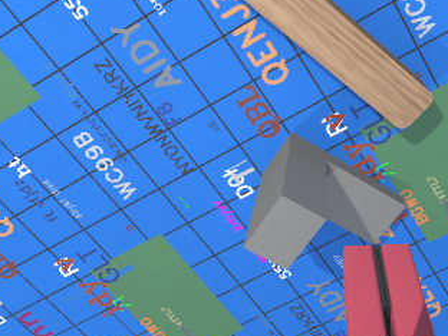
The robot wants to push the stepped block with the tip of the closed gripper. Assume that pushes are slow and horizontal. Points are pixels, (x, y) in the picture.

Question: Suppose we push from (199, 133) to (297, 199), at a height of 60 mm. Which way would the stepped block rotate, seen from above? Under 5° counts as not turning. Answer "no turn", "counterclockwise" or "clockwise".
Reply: clockwise
